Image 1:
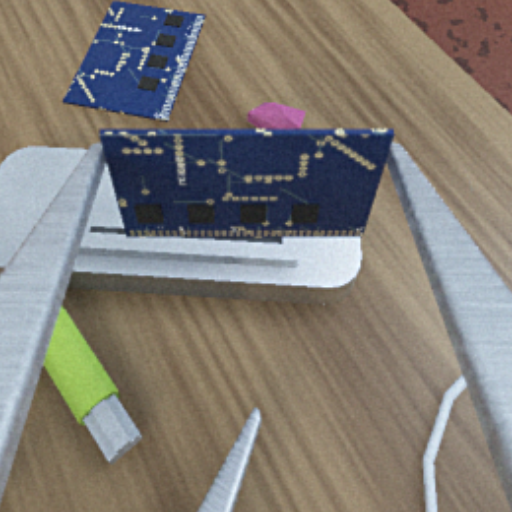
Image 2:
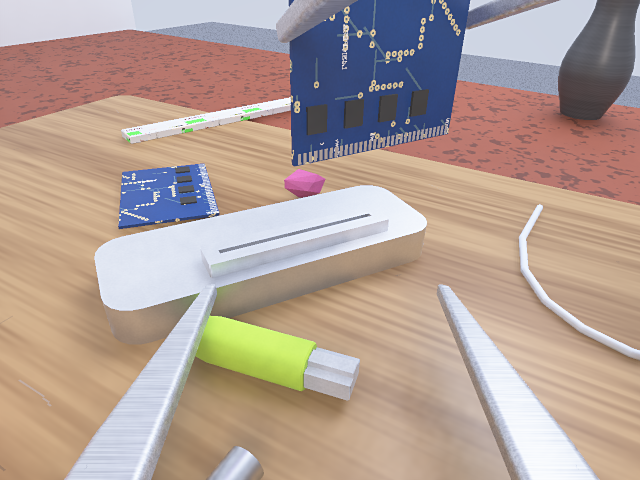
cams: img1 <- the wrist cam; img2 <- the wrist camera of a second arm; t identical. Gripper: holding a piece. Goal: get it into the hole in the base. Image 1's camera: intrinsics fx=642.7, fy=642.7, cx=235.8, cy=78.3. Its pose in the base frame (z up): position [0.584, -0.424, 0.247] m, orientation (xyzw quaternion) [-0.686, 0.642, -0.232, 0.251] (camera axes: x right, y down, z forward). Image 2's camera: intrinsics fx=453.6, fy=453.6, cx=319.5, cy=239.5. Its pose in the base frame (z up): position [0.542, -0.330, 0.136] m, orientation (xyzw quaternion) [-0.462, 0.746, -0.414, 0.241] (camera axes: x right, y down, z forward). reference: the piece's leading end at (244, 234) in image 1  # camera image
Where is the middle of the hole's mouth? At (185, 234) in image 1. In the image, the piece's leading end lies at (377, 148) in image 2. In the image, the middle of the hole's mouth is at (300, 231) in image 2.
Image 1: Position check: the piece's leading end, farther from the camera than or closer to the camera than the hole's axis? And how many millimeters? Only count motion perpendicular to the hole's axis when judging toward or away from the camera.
21 mm closer
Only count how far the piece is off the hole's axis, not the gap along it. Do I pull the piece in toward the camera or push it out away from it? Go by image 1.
Push it out away from the camera, 21 mm.
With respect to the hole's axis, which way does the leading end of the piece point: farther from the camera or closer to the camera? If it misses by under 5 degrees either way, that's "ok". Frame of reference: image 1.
ok
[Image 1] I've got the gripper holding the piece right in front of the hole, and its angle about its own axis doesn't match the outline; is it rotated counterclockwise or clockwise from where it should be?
It's rotated 3.9° counterclockwise from where it should be.
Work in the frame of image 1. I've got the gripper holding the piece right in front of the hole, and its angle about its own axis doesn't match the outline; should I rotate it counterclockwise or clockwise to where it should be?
Rotate it 3.9° clockwise.
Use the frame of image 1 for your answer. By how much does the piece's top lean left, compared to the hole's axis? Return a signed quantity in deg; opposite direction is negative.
-0.4
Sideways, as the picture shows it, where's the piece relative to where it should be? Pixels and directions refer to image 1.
Too far right
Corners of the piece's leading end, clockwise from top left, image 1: (131, 232), (357, 232), (358, 237), (131, 237)
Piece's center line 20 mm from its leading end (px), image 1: (245, 198)
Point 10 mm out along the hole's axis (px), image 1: (183, 221)
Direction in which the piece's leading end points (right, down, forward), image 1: [0.00, 0.66, 0.75]
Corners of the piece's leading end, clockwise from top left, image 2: (295, 164), (442, 133), (445, 134), (297, 166)
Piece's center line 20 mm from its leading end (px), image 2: (381, 90)
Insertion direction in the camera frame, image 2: [-0.02, 0.84, 0.54]
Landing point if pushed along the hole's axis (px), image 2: (368, 240)
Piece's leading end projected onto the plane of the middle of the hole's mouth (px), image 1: (244, 288)
